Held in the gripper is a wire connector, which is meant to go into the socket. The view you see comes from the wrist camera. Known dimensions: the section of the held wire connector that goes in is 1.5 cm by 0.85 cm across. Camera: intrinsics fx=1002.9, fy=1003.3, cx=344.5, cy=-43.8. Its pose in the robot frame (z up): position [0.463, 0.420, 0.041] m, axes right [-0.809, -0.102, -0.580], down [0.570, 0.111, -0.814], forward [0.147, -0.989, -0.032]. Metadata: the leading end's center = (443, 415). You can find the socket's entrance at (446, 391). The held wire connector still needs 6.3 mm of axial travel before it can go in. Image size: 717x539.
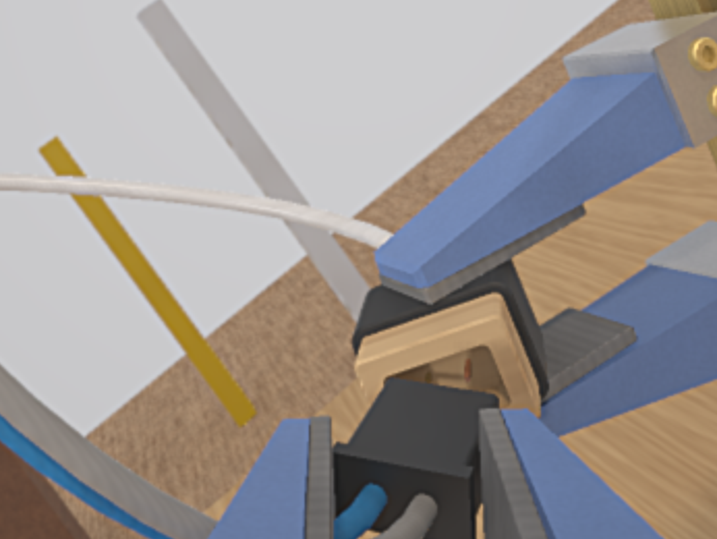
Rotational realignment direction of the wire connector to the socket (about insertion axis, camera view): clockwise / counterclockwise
counterclockwise

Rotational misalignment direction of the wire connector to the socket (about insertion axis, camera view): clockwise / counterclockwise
clockwise

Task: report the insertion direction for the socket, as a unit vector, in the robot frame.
[0.00, -1.00, -0.07]

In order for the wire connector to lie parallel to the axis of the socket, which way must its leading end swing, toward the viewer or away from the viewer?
away

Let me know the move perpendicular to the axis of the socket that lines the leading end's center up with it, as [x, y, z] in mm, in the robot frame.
[0.0, 0.0, 0.0]

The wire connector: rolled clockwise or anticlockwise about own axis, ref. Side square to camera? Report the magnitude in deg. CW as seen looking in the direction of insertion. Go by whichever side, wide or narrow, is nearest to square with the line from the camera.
anticlockwise, 27°

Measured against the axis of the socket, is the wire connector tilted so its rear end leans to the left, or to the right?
left

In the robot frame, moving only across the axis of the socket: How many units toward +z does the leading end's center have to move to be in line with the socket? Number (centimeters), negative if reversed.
0.0

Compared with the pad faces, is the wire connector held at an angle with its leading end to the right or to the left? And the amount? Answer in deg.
right, 23°

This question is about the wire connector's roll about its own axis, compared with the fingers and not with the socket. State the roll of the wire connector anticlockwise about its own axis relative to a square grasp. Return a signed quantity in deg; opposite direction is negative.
2

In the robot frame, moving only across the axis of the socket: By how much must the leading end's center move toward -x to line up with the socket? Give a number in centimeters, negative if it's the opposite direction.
0.0
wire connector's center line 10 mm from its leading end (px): (420, 461)
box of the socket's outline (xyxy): [380, 342, 513, 440]
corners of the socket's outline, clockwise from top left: (380, 378), (487, 342), (513, 405), (405, 440)
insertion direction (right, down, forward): [0.14, -0.05, 0.99]
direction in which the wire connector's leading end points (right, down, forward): [0.38, -0.14, 0.92]
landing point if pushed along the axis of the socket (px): (446, 391)
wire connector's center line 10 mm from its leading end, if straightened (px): (440, 457)
